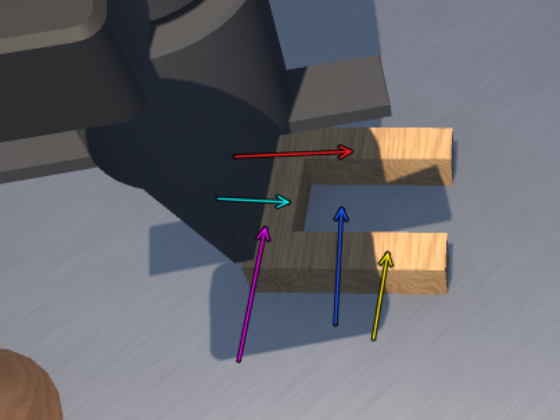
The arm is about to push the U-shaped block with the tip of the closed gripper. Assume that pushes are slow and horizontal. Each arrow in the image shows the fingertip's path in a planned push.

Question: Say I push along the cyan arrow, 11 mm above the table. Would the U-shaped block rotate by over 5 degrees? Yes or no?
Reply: No
